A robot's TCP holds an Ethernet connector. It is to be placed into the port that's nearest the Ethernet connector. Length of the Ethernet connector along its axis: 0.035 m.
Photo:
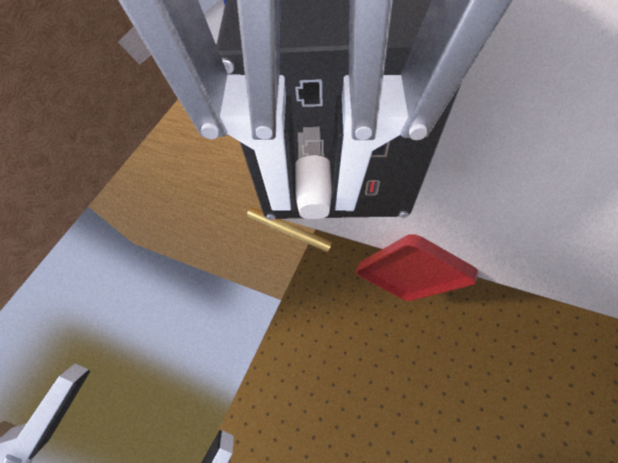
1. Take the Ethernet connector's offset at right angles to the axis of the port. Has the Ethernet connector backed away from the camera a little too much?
Yes

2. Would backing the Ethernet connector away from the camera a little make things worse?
Yes

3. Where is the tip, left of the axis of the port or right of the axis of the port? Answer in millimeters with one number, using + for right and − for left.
0

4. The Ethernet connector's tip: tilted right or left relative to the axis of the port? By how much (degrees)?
left, 3 degrees

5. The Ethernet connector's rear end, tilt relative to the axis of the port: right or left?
right

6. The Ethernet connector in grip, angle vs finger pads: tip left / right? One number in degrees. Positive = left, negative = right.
3

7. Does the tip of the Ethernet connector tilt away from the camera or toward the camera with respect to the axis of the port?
toward

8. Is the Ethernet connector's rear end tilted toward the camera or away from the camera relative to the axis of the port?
away

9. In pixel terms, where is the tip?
(311, 135)

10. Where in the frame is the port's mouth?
(311, 93)

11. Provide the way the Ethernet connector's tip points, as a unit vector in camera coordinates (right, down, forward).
[-0.03, -0.94, 0.35]

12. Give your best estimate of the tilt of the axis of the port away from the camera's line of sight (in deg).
40 degrees

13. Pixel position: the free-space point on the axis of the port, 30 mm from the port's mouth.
(310, 145)

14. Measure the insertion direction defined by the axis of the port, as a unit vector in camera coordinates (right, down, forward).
[0.01, -0.88, 0.47]

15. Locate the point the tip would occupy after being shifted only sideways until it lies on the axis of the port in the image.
(311, 133)

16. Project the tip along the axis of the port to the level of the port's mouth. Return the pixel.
(311, 95)
